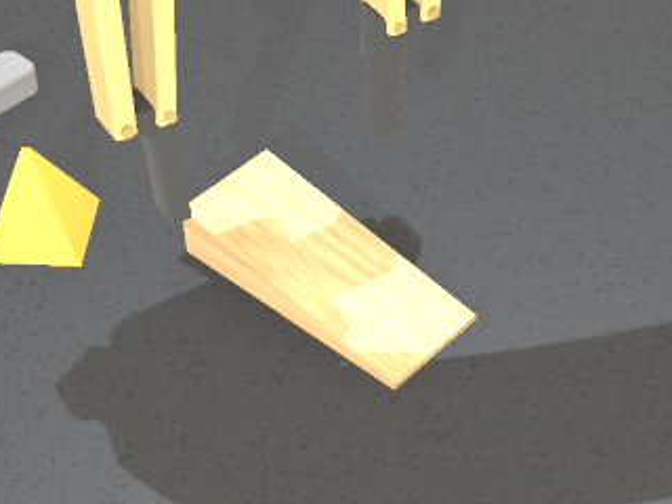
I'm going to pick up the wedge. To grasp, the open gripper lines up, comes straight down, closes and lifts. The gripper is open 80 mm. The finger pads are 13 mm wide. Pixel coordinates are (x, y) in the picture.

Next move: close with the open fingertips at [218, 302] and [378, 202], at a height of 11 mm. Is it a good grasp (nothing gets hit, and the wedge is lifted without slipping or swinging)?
Yes
